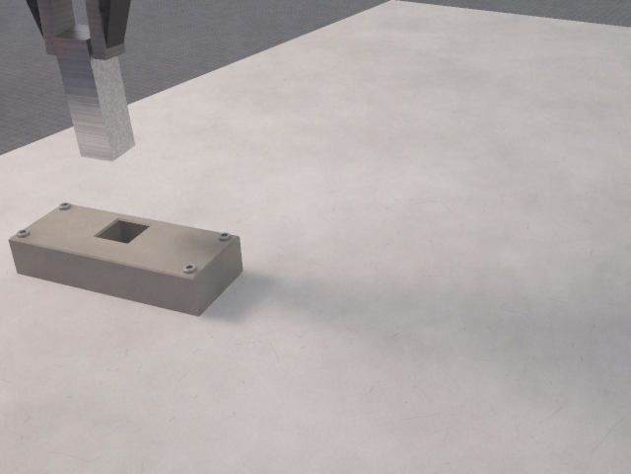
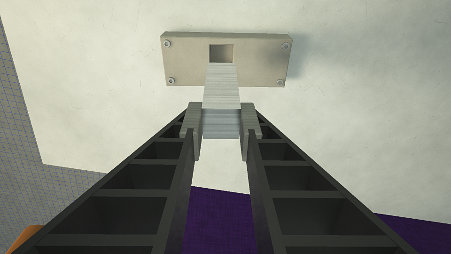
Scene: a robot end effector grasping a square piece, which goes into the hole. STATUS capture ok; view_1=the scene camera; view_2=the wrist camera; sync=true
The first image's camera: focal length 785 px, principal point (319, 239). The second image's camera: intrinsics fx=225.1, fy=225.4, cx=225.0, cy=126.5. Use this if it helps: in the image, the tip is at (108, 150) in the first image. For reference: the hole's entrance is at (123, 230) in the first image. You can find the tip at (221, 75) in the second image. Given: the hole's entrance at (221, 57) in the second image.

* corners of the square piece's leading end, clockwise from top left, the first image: (80, 156), (104, 140), (135, 145), (112, 161)
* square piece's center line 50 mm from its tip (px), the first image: (86, 51)
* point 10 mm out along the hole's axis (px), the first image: (119, 213)
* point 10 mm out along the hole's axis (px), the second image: (221, 60)
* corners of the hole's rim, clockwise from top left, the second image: (209, 45), (233, 45), (232, 68), (210, 68)
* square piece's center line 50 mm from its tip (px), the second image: (221, 114)
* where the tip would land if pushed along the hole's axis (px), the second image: (221, 57)
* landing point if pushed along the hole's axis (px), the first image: (122, 230)

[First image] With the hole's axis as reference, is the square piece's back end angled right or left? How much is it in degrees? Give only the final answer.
left, 2.0 deg

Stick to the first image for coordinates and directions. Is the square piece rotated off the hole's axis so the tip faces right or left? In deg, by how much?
right, 2.0 deg

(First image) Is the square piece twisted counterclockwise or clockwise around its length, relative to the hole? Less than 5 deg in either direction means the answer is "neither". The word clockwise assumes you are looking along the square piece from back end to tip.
neither

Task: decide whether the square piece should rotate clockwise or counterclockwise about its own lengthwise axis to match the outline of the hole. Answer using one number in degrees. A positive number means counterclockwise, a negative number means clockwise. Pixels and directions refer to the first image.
0.0
